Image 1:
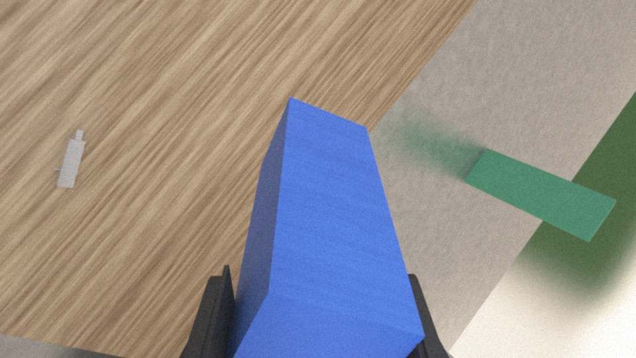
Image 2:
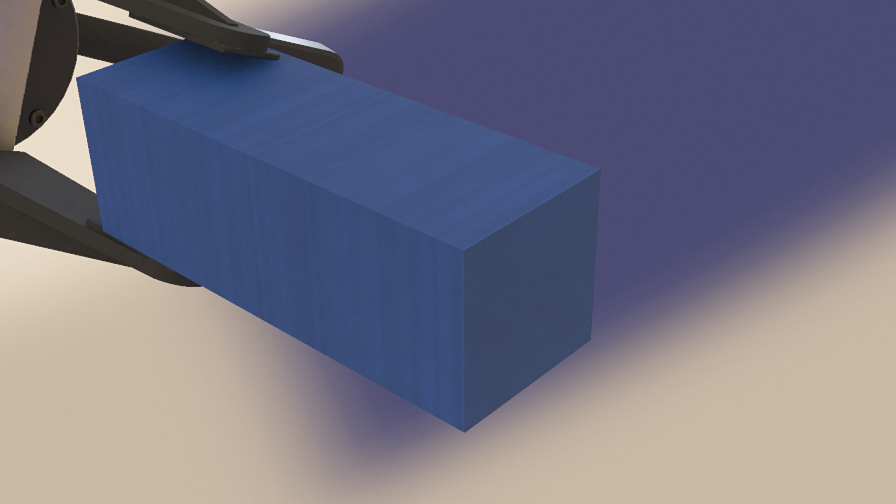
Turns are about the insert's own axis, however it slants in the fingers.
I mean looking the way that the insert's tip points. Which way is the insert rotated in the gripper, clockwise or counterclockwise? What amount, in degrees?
clockwise, 24°
